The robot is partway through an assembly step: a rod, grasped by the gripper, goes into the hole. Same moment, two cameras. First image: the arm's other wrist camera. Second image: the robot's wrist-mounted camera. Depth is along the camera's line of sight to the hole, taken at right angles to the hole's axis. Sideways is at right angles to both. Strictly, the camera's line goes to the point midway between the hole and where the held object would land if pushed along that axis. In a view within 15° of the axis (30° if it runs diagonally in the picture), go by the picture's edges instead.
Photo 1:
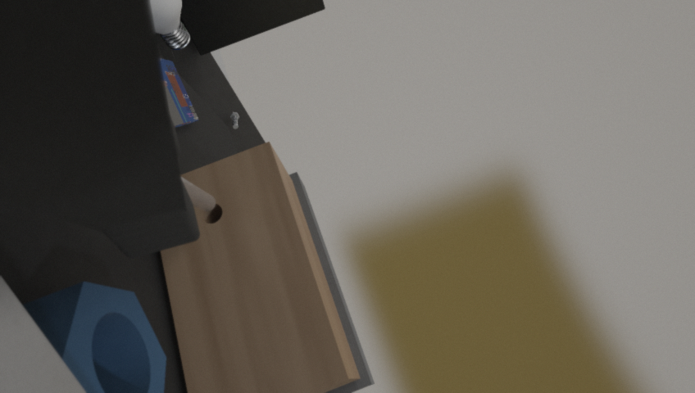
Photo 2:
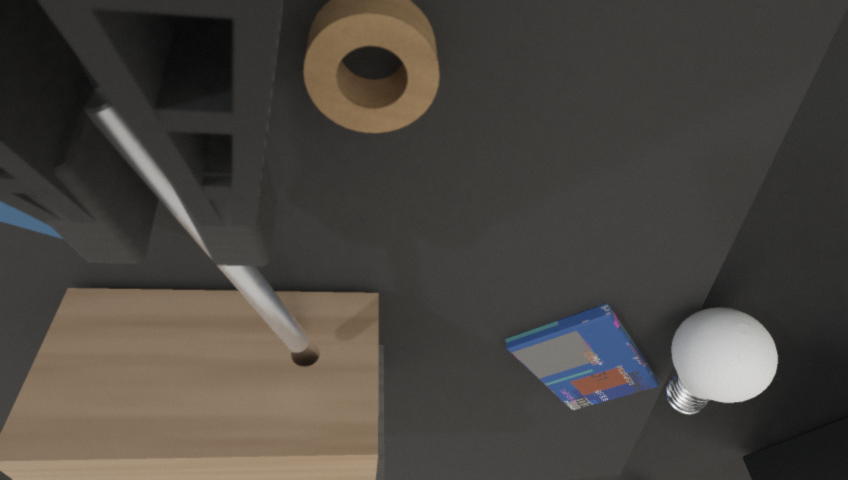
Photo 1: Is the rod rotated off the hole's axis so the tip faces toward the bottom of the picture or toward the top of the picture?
Up
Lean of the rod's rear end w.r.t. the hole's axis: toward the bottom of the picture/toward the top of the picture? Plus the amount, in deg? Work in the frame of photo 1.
Down, 3.8 deg
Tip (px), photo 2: (299, 343)
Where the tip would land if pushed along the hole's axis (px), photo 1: (218, 212)
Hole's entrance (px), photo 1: (212, 213)
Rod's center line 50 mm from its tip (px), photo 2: (177, 192)
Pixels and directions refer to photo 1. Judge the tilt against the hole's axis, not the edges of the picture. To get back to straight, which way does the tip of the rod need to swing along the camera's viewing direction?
Toward the camera
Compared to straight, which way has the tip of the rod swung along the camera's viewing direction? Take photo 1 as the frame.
Away from the camera
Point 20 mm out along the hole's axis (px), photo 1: (180, 187)
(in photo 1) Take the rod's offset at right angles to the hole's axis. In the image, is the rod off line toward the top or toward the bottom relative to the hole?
Toward the top
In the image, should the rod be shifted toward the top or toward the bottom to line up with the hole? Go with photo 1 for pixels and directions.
Toward the bottom
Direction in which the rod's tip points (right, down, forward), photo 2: [0.16, 0.58, 0.80]
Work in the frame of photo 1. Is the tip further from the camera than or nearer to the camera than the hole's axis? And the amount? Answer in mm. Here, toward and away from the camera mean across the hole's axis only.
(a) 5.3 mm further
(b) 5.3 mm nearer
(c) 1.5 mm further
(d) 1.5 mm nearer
d
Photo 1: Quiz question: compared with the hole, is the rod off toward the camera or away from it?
Toward it
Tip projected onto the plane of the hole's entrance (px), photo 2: (302, 361)
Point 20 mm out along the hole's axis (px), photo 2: (299, 304)
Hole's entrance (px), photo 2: (305, 354)
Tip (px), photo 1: (207, 203)
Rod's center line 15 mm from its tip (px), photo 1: (191, 194)
